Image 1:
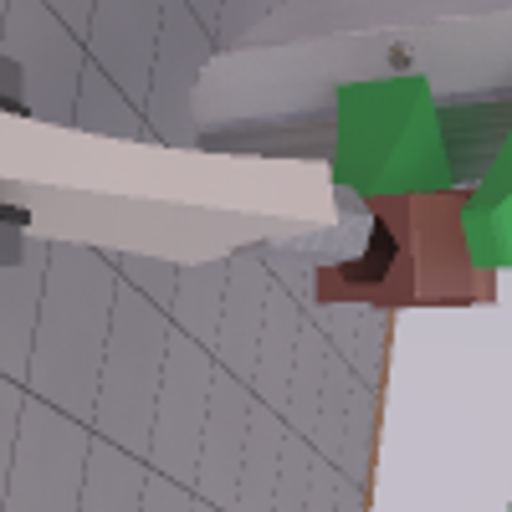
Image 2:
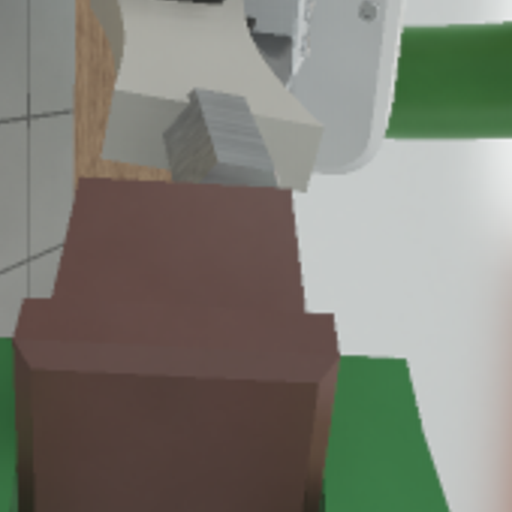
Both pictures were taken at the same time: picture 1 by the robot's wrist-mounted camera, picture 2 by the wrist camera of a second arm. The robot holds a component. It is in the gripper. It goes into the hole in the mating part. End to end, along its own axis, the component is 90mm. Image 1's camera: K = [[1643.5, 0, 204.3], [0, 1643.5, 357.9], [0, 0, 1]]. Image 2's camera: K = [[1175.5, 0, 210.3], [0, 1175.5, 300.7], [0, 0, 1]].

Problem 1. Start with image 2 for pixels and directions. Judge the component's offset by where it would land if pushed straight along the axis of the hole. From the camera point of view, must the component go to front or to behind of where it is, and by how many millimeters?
To front, 3.2 mm
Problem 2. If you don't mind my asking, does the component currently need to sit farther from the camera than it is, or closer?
closer
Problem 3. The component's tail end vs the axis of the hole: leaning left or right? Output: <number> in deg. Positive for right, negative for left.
-6
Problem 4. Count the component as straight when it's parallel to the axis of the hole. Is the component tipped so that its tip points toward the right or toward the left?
Its tip points toward the right.
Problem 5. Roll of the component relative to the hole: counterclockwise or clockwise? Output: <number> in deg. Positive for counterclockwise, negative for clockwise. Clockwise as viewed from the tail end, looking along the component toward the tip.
+9
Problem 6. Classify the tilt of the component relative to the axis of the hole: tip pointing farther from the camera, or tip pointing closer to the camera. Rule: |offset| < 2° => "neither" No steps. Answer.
closer
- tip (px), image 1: (342, 226)
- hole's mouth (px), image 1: (363, 249)
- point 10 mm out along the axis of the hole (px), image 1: (331, 249)
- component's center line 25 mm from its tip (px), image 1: (233, 211)
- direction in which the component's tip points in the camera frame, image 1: [0.63, 0.02, 0.78]
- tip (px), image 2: (235, 211)
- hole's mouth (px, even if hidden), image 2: (181, 263)
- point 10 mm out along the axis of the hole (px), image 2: (184, 210)
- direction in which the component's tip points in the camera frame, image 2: [0.11, 0.47, -0.88]
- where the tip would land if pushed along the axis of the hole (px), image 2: (237, 295)
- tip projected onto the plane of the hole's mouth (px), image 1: (392, 228)
